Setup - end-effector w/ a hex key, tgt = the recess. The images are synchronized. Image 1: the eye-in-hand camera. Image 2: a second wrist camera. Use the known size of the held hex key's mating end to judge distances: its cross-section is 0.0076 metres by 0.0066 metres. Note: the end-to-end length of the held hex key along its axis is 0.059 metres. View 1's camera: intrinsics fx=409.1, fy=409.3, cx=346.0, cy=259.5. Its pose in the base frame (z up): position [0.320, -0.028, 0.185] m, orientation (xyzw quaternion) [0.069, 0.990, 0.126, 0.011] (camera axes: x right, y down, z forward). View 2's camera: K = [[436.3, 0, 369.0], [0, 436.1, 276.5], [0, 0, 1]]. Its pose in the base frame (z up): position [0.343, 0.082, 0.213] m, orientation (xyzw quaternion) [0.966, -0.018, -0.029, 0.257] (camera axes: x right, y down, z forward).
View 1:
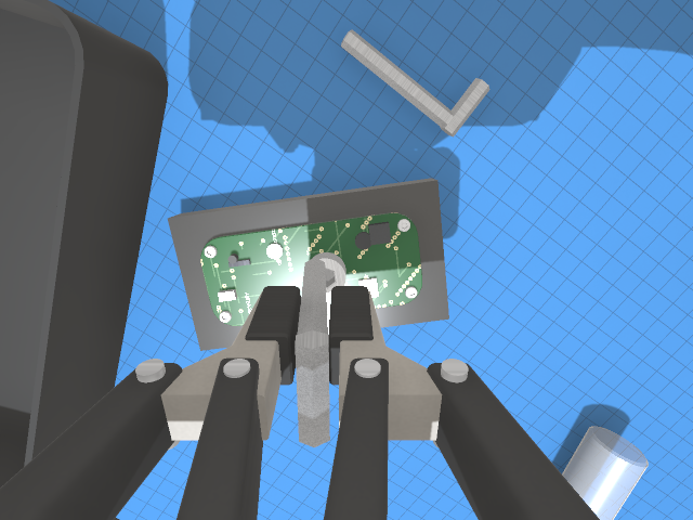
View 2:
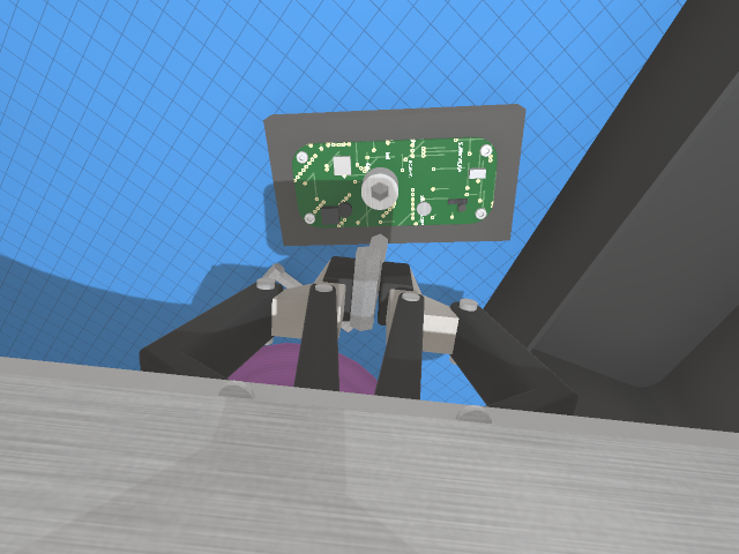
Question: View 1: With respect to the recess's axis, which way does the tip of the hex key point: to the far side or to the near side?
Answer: near side
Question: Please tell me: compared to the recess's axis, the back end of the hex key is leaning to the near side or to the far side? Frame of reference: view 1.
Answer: far side
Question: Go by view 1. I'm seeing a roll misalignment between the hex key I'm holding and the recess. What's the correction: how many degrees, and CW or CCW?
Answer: 8° CCW
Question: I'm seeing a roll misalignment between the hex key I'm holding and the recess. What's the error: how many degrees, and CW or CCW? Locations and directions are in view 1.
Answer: 8° CW
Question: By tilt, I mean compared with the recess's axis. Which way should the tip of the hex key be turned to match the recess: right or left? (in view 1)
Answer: Right
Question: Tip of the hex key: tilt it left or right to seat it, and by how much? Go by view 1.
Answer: Right by 4°
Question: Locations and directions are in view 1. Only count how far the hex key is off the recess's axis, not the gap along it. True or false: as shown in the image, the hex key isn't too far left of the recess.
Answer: False
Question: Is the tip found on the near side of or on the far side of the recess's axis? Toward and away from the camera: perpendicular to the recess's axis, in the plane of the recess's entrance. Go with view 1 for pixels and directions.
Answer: near side
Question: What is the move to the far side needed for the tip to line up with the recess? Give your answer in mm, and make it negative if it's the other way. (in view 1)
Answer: +11.1
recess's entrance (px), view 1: (325, 278)
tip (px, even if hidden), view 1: (315, 267)
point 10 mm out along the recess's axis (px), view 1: (323, 286)
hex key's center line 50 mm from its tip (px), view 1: (312, 342)
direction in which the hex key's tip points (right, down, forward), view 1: [-0.06, -0.30, 0.95]
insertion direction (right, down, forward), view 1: [0.00, -0.25, 0.97]
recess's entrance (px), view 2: (379, 192)
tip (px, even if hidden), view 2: (379, 242)
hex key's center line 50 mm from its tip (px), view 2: (365, 303)
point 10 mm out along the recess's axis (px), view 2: (379, 200)
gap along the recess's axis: 26.3 mm
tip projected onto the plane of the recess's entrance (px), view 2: (381, 217)
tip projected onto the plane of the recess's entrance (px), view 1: (320, 249)
